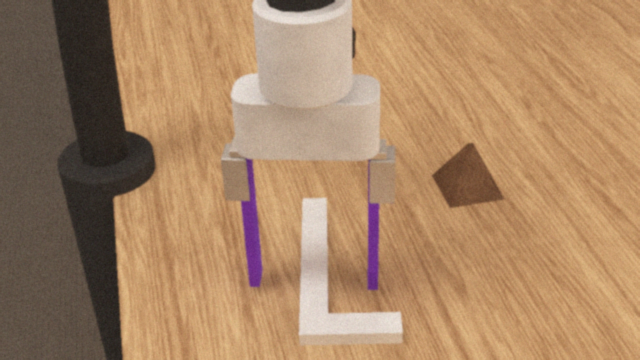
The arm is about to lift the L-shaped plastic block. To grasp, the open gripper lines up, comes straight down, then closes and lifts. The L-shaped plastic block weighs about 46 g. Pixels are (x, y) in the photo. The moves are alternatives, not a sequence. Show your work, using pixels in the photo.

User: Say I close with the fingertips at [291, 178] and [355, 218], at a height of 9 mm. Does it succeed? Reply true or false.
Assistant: Way in: clear.
The fingers overlap it by 2 mm from their tips.
They meet a corner or a slope.
That's too steep for friction to hold.
Answer: false

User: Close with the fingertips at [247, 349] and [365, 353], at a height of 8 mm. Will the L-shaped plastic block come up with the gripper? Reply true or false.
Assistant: Way in: clear.
Between the pads: nothing. They close 4 mm to the side of it.
Answer: false

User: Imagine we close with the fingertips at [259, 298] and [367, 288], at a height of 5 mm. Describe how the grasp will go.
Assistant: Way in: clear.
The fingers overlap it by 6 mm from their tips.
Width at the pads: 22 mm
Once gripped, the pads press on it head-on.
Weight: about 46 g
Center of mass: [325, 279], 17 mm horizontally from the middle of where it's gripped
The pads can hold that.
Answer: It's held firmly, and lifts cleanly.
